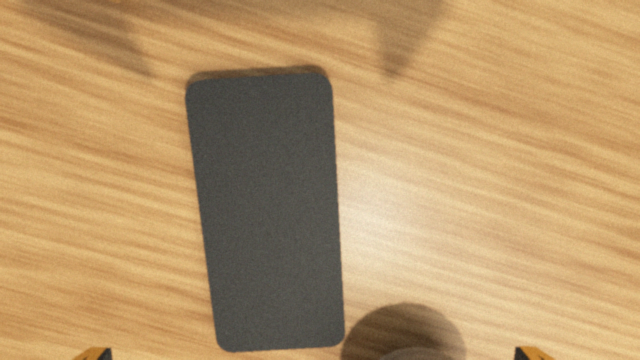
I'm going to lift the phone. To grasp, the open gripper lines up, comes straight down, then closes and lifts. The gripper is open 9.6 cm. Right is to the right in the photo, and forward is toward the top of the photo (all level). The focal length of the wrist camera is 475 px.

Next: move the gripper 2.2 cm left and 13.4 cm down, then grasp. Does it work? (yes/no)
yes

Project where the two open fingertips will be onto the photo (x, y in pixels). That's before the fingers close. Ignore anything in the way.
(176, 195) and (364, 195)

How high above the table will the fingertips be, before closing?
0.5 cm

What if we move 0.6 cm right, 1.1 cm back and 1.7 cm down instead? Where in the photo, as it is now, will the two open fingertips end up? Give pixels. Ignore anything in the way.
(165, 353) and (508, 352)

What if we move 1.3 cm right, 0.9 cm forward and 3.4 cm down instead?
(197, 260) and (514, 260)

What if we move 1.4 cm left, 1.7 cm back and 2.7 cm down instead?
(109, 348) and (425, 347)
